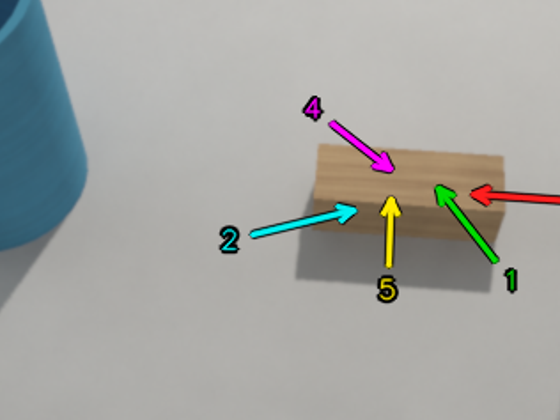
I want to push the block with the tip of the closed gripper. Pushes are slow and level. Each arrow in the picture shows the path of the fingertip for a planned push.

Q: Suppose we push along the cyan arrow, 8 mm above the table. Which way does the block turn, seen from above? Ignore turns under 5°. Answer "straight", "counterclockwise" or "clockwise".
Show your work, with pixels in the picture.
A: The push goes from (253, 234) to (353, 210).
In the picture, it goes mostly right.
The center of mass is at (407, 193). Projected to the push's height, it's at (406, 197).
The push's line passes through the center of mass.
Pushing right, through the center of mass, slides it with almost no turn.
Answer: straight
